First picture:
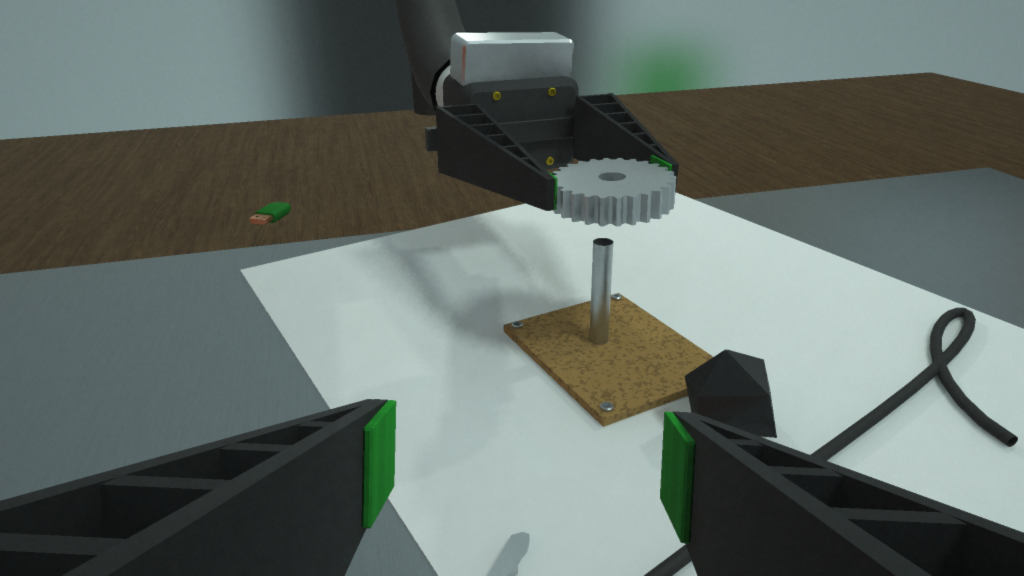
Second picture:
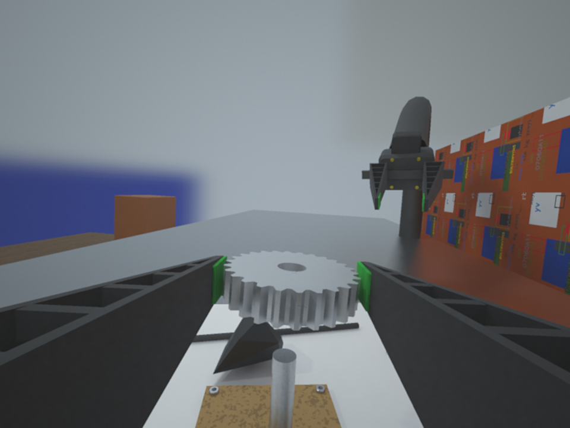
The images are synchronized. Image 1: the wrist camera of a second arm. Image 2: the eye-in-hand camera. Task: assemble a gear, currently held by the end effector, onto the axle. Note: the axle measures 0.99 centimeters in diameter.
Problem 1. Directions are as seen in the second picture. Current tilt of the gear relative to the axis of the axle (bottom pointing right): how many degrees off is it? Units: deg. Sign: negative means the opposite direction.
-2

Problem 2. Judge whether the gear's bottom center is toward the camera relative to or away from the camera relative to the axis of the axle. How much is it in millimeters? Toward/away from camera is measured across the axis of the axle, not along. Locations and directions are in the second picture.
Away, 7.4 mm

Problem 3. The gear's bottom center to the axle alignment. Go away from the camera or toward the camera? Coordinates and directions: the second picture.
Toward
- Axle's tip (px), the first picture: (603, 241)
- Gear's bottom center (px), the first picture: (611, 203)
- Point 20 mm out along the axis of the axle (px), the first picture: (605, 202)
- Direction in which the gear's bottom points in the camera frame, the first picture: [0.05, 0.89, 0.46]
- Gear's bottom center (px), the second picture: (289, 295)
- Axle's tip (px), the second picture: (284, 355)
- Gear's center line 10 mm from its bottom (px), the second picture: (291, 273)
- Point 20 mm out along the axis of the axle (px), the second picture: (287, 308)
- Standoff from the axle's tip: 22.4 mm
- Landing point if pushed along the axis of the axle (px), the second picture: (286, 345)
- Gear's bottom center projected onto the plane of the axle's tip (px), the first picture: (609, 247)
